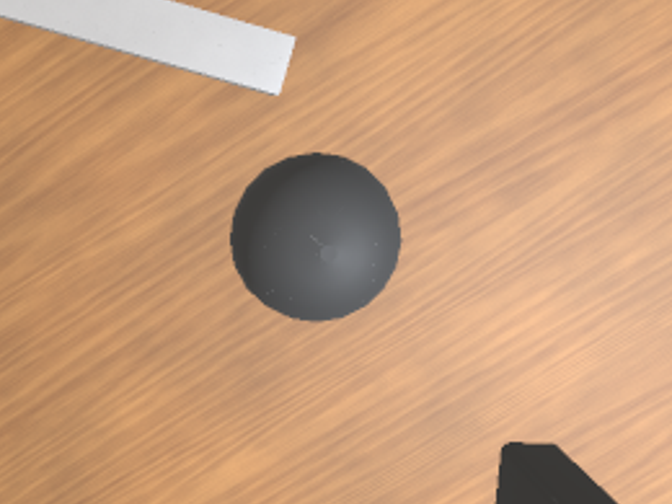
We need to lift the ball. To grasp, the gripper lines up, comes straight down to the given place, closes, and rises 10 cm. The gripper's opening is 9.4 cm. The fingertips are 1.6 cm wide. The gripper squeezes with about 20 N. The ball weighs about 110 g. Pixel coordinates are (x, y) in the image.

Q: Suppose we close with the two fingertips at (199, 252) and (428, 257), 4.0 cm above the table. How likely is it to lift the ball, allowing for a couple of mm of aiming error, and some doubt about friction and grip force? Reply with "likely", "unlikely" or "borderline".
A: likely
